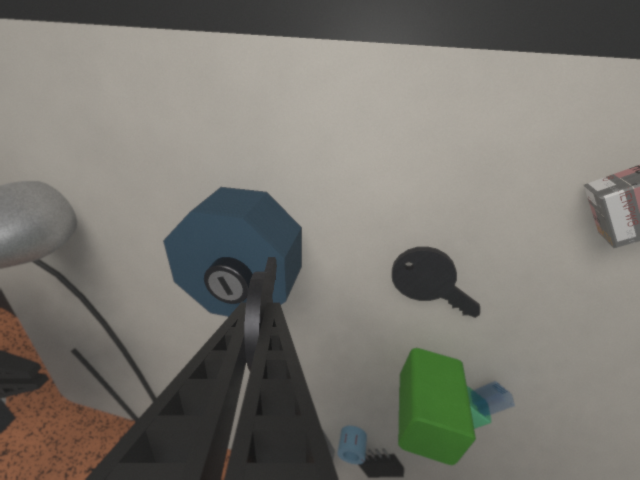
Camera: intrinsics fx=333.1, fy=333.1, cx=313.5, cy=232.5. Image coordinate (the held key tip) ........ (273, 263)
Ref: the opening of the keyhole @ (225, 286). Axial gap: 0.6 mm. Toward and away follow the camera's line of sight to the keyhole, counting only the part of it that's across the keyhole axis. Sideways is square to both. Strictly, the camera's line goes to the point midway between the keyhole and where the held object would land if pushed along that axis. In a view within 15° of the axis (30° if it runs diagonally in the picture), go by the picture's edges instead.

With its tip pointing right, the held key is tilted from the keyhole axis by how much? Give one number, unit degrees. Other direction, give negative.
-8

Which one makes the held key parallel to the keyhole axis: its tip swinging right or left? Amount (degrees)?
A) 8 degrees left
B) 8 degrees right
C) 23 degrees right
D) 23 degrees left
B

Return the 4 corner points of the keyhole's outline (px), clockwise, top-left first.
(216, 277), (223, 276), (233, 294), (227, 295)

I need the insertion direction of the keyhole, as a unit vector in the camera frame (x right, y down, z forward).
[0.23, -0.49, 0.84]

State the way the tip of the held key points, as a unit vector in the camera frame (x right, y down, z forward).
[0.00, -0.42, 0.91]

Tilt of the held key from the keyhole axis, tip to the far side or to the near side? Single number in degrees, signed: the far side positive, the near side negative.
12

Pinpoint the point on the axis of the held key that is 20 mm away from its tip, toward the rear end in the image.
(266, 295)

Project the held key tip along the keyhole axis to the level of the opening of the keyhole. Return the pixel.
(273, 262)

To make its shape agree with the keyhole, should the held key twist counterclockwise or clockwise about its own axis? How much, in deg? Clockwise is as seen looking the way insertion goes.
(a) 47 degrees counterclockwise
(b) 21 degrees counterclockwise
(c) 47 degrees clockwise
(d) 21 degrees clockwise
b

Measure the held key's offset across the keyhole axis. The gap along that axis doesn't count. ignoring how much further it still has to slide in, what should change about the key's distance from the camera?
make it farther

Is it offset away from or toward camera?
Toward
